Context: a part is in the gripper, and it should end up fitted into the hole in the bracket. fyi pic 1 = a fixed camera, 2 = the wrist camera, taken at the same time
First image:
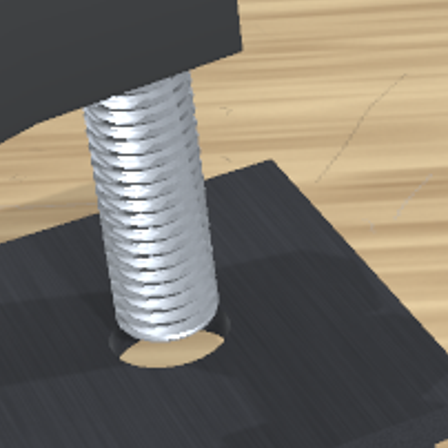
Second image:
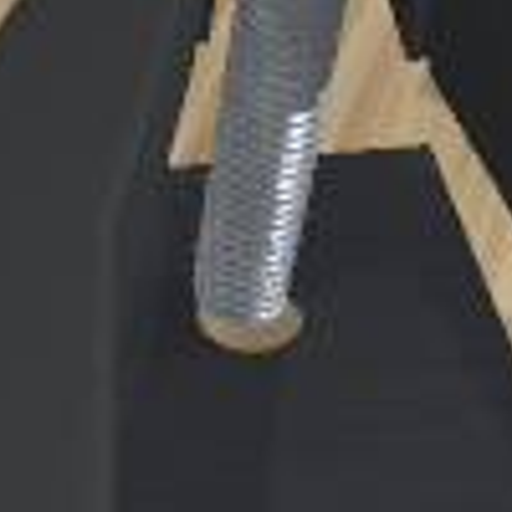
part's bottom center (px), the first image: (167, 308)
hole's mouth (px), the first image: (169, 332)
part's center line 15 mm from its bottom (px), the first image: (149, 183)
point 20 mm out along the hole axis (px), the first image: (141, 145)
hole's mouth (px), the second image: (248, 304)
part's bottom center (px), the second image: (239, 289)
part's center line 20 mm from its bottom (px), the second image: (265, 144)
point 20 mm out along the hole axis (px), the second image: (242, 157)
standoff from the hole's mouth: 2.0 mm
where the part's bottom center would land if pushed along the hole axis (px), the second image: (239, 302)
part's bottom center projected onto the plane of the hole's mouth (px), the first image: (169, 326)
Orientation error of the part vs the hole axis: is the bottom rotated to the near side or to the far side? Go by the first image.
far side
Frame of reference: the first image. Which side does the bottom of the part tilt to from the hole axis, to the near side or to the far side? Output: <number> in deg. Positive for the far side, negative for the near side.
+9
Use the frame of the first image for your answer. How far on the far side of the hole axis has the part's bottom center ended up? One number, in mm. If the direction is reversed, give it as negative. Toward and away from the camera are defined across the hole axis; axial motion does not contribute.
+1.0
